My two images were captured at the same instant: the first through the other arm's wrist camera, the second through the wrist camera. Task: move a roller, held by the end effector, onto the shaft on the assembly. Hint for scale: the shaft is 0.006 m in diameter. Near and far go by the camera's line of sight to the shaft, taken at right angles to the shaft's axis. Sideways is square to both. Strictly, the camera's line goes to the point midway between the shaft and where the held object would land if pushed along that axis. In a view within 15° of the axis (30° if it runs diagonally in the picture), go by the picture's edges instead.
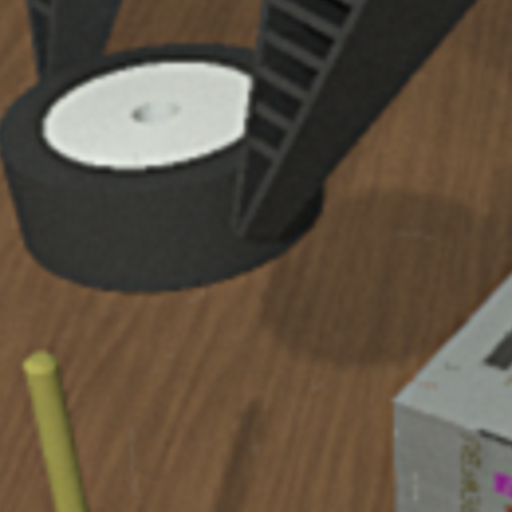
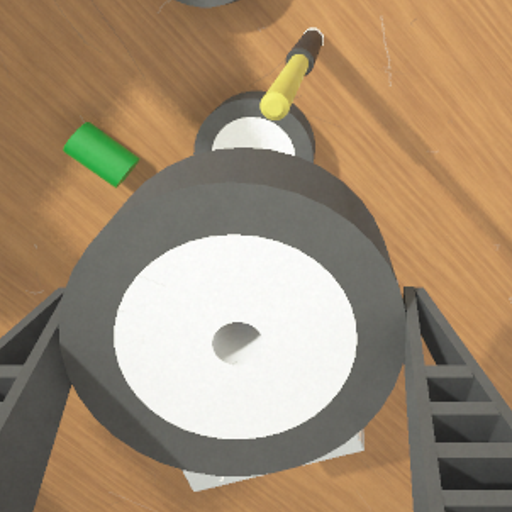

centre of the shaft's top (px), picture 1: (39, 358)
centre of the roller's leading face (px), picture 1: (175, 211)
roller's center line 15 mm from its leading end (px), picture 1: (160, 135)
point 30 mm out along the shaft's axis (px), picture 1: (9, 214)
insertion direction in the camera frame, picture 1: [-0.01, 0.74, 0.67]
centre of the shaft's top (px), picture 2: (273, 107)
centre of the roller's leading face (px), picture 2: (249, 282)
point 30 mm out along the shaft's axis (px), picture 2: (249, 150)
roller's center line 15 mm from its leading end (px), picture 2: (241, 327)
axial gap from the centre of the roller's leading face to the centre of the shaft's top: 19.5 mm
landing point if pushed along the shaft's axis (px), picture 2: (264, 236)
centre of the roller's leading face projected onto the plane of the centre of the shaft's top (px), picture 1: (187, 301)
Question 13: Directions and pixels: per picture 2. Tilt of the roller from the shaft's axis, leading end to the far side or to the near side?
far side
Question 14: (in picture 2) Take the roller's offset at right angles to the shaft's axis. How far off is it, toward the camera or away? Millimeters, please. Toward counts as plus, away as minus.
-28.4 mm
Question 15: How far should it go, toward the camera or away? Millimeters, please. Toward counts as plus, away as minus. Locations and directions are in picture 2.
+28.4 mm
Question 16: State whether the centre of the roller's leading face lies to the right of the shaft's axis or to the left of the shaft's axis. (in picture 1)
right
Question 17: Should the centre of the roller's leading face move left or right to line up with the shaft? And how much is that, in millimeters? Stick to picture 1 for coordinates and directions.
left, 27.5 mm
